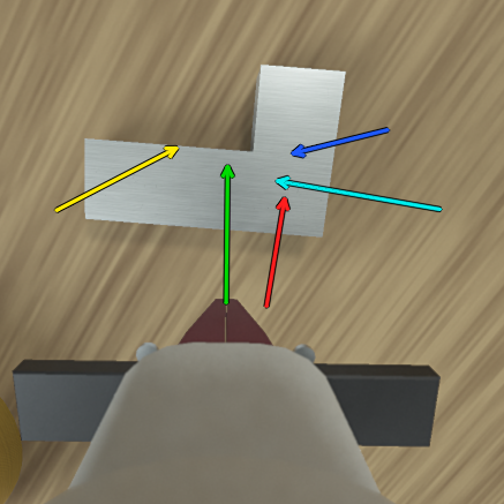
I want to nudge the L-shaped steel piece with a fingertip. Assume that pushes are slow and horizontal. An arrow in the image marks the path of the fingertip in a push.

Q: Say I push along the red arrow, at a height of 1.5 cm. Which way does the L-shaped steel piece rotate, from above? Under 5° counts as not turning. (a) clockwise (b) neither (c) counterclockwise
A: c
